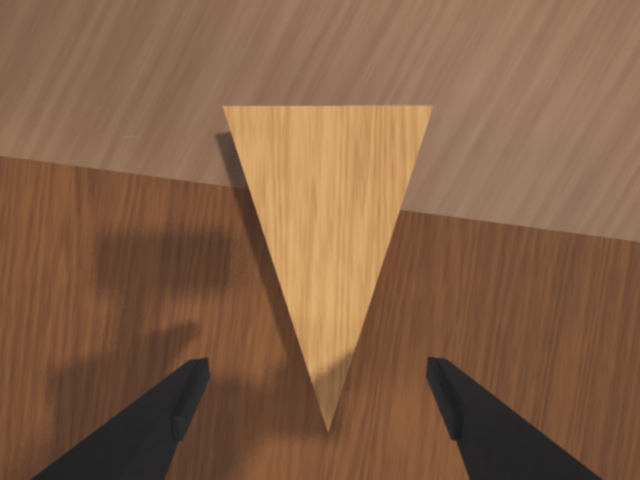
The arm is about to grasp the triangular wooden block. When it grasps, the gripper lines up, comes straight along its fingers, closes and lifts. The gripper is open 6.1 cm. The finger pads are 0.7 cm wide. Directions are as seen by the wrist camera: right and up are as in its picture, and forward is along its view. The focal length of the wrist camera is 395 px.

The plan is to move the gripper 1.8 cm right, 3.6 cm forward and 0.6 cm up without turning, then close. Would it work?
No.

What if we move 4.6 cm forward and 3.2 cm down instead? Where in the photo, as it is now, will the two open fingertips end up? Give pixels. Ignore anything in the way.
[241, 411] and [395, 411]
